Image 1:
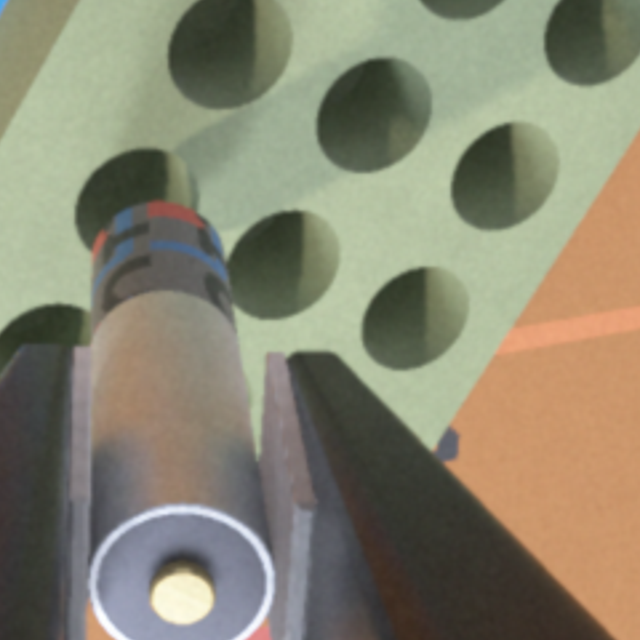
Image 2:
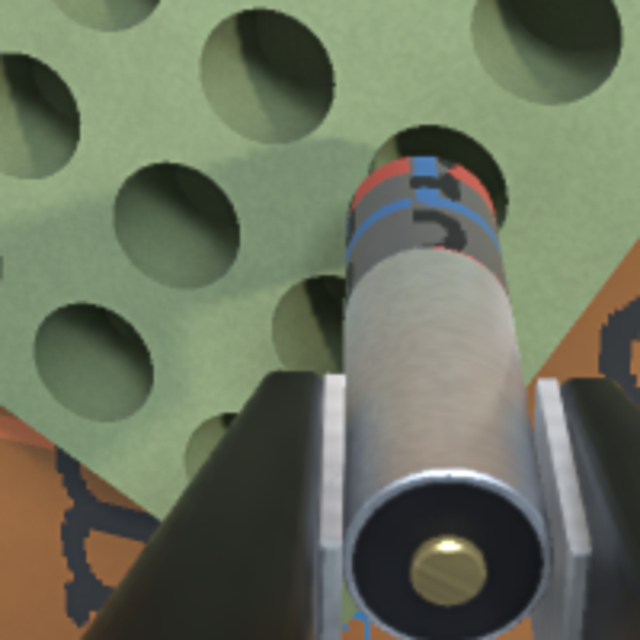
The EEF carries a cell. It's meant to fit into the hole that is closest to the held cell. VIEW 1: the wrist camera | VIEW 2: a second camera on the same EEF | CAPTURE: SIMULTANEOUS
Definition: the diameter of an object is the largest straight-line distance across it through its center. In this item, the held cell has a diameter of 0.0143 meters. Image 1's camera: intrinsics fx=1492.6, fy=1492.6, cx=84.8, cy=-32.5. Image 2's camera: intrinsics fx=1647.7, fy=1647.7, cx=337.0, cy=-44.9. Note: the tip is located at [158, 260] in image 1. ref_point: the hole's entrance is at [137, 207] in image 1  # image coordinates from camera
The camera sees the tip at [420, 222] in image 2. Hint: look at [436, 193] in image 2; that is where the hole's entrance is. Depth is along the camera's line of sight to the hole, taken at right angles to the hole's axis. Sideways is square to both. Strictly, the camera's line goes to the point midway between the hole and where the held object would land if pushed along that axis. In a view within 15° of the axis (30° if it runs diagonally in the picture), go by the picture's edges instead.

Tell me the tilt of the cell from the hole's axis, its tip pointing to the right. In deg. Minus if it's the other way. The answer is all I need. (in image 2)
-16
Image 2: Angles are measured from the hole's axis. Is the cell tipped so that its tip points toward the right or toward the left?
Its tip points toward the left.
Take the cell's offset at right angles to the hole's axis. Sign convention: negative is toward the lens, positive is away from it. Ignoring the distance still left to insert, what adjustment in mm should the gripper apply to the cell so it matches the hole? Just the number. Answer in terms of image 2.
1
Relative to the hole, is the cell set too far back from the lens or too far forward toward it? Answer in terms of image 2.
Too far forward toward the lens, 1 mm.
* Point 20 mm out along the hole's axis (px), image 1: [198, 301]
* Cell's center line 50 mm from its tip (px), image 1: [181, 586]
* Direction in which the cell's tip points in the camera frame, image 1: [0.01, -0.30, 0.95]
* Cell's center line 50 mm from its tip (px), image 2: [447, 564]
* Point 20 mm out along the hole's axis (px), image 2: [383, 279]
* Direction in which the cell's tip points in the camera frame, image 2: [0.01, -0.30, 0.95]
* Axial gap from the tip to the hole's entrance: 10 mm
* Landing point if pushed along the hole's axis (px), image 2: [443, 183]
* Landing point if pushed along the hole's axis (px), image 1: [131, 217]
